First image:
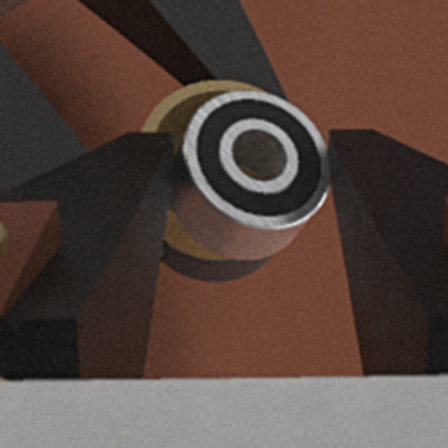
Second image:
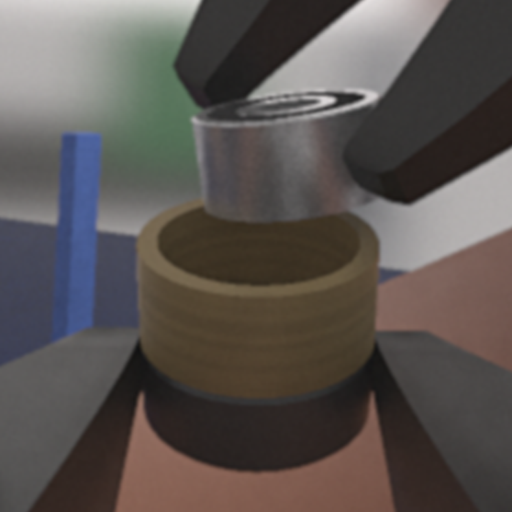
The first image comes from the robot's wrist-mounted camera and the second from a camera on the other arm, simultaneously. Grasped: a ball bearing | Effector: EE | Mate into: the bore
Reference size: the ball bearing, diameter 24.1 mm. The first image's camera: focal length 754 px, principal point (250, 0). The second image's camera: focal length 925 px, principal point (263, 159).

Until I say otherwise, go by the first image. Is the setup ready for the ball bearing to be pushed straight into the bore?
No. Swing the ball bearing's rear end 11 degrees to the left, pivoting on its leading end. Shift the ball bearing 3.6 mm to the left and 8.6 mm further from the camera. Then slide it straight in.
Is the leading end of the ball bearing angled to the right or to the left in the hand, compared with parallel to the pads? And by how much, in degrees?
Left, 18 degrees
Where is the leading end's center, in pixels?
(238, 189)
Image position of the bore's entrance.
(223, 148)
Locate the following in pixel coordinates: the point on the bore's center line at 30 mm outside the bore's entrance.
(237, 44)
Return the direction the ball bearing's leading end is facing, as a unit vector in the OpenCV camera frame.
[-0.30, 0.63, 0.72]
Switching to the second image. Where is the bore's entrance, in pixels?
(258, 238)
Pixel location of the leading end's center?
(296, 195)
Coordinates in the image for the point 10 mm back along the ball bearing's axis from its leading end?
(287, 119)
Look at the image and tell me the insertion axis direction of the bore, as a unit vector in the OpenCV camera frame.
[-0.01, 0.94, 0.34]
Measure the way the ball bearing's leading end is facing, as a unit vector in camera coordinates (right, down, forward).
[0.12, 0.97, 0.20]
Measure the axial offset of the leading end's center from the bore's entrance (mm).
2.5 mm
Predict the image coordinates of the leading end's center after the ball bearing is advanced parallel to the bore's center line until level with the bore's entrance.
(295, 212)
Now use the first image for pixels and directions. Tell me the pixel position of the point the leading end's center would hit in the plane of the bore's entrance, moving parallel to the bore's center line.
(236, 196)
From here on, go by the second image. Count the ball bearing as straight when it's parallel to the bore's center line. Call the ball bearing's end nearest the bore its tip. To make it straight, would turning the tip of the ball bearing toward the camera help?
No
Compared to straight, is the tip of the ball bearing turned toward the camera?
Yes
